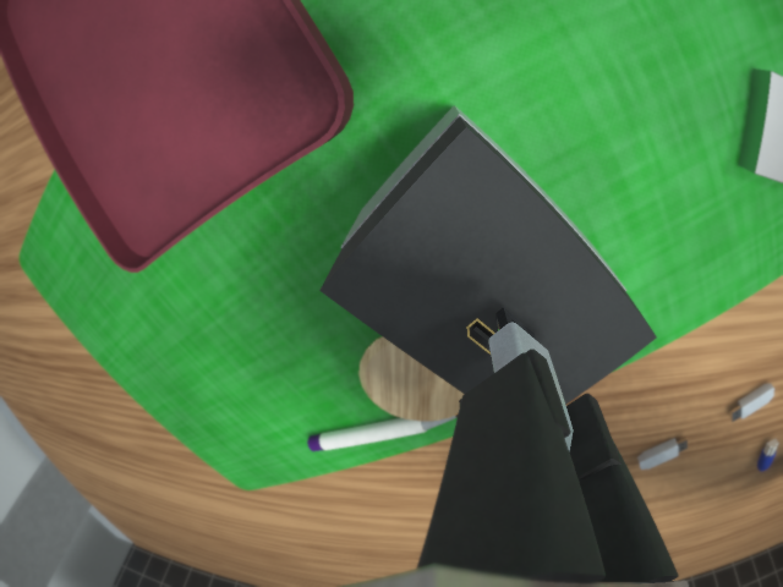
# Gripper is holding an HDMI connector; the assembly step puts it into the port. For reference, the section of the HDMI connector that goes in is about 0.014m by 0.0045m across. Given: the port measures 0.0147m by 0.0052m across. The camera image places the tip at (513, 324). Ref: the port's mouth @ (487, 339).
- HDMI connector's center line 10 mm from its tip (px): (519, 348)
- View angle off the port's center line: 38 degrees
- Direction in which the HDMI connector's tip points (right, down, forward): [0.07, -0.55, 0.83]
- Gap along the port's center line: 2.5 mm
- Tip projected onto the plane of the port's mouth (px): (512, 319)
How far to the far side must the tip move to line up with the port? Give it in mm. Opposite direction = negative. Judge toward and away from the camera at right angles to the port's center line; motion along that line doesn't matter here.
5.6
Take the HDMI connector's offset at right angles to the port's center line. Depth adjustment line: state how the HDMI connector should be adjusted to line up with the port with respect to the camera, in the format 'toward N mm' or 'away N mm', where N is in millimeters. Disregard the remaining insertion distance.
away 5.6 mm
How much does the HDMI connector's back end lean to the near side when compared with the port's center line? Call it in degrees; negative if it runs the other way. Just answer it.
-3
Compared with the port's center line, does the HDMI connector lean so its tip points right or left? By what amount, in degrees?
Left, 2 degrees
